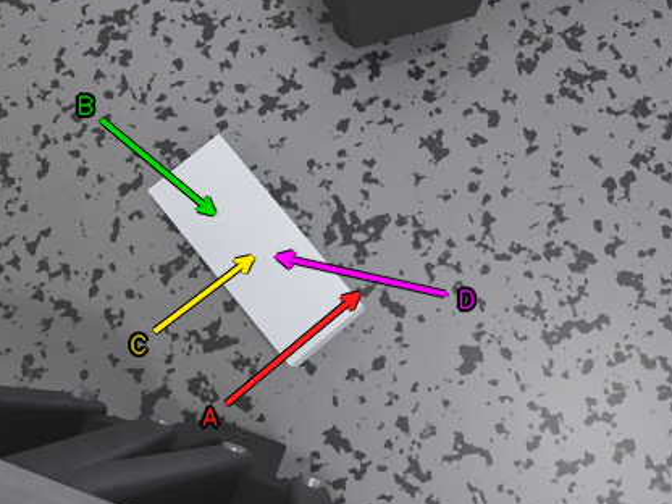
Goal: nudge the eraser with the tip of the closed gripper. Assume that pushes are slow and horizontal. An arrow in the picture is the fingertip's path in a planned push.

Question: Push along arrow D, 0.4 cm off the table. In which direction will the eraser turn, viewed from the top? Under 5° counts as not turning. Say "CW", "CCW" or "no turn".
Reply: CW
